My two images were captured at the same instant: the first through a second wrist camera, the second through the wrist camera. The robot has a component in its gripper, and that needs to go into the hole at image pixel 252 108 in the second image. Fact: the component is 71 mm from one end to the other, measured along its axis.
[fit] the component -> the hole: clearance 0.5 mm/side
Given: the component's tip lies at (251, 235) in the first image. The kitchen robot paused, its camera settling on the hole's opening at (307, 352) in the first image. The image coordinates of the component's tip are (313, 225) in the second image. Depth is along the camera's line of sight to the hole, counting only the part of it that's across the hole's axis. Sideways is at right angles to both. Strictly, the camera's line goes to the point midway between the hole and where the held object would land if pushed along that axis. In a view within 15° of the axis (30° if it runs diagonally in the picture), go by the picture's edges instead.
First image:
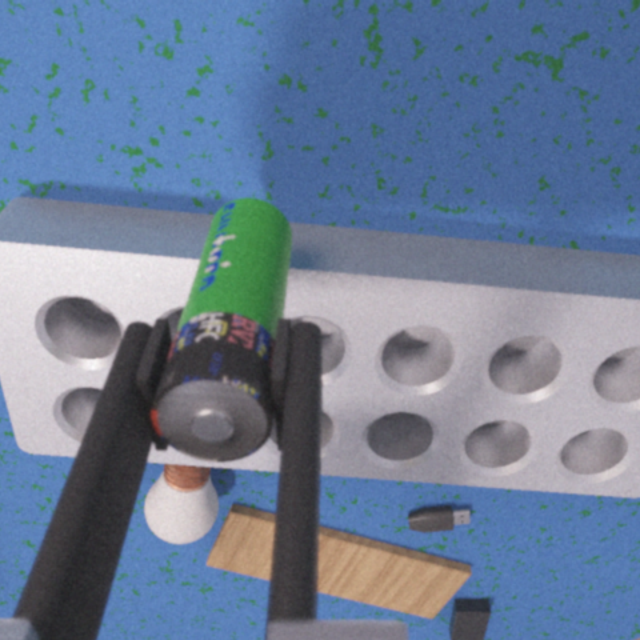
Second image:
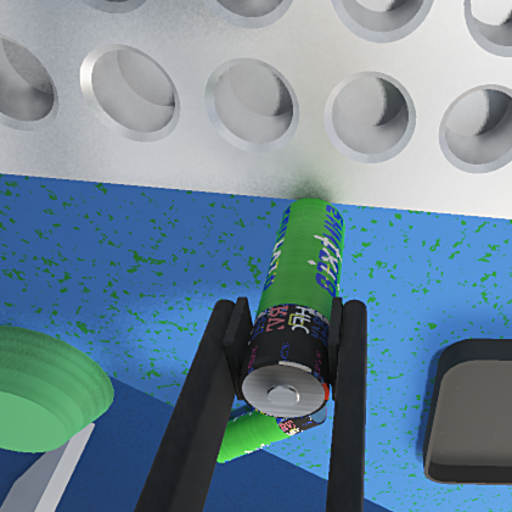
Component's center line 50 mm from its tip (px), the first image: (226, 352)
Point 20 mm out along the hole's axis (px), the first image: (305, 396)
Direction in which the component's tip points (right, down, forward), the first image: [0.00, -0.62, 0.79]
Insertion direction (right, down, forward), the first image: [0.01, -0.60, 0.80]
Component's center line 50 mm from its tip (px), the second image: (294, 332)
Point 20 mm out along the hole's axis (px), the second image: (238, 140)
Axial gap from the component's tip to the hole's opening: 0.3 mm
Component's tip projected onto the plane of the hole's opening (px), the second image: (313, 225)
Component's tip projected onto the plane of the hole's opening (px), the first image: (251, 234)
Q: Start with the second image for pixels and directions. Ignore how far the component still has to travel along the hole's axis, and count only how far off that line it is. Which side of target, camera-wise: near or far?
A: Far.
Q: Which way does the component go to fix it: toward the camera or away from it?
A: Toward the camera, 30.8 mm.
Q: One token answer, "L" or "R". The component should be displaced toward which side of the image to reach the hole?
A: L
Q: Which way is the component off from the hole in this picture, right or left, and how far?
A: Right, 26.0 mm
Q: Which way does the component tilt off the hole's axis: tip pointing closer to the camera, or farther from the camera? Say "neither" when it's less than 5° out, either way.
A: neither
